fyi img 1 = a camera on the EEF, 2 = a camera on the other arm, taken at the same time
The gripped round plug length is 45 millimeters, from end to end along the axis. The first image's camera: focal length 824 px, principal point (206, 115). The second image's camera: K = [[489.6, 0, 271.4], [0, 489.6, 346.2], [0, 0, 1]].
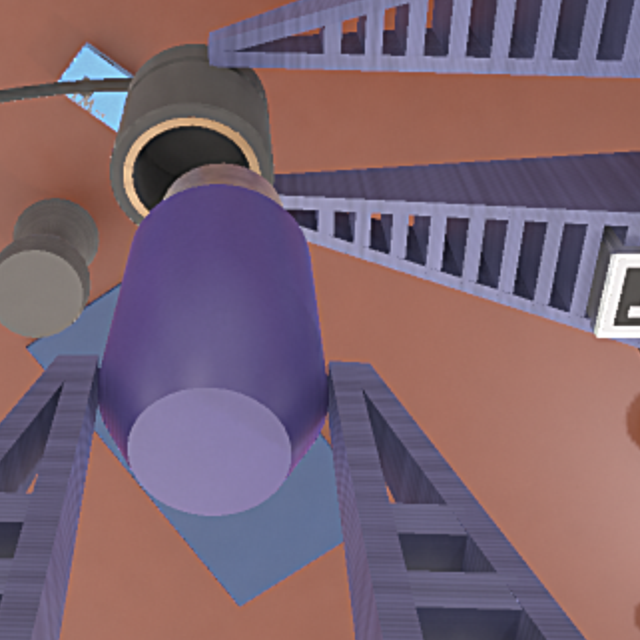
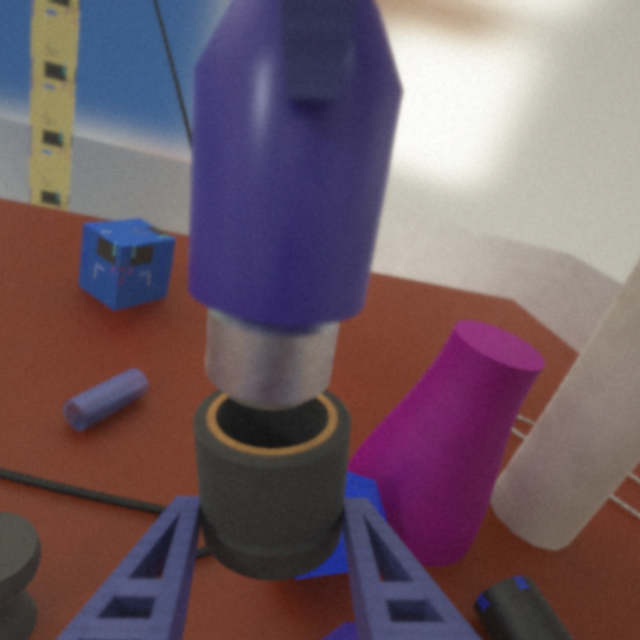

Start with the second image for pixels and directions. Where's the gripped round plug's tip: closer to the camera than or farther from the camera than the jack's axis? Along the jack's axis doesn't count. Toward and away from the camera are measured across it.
Closer

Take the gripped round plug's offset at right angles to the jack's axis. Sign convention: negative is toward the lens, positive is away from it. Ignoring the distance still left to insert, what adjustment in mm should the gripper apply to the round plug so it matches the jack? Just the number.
4.6
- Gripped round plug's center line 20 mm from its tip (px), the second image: (281, 244)
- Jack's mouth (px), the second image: (272, 413)
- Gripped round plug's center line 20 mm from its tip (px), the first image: (218, 293)

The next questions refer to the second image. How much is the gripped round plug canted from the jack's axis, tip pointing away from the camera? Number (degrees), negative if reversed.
-1.1
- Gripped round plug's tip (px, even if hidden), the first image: (222, 211)
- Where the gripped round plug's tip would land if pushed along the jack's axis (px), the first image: (222, 182)
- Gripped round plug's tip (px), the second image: (266, 386)

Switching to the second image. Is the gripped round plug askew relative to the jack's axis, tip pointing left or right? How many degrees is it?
5.5° left

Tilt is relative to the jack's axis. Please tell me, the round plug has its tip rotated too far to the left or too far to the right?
Too far to the left.
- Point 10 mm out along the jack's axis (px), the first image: (188, 216)
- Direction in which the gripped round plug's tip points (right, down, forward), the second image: [-0.10, 0.90, 0.42]
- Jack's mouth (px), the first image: (191, 178)
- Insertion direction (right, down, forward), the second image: [0.00, 0.90, 0.44]
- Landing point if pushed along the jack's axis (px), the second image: (266, 431)
